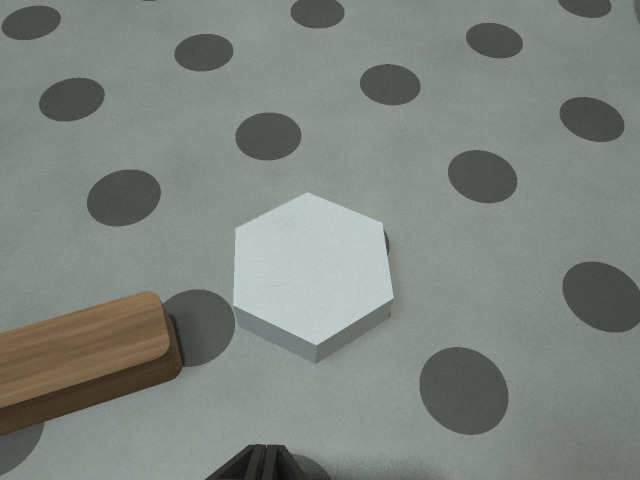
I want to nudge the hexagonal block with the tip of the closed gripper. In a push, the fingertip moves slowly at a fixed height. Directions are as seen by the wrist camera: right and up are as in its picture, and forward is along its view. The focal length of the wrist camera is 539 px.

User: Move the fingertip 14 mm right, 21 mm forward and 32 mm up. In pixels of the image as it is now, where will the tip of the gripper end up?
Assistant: (326, 318)

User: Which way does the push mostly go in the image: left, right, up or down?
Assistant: up

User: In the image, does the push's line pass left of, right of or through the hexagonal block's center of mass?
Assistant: Right of it

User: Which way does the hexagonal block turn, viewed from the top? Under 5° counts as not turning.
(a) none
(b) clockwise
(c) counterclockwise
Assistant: c
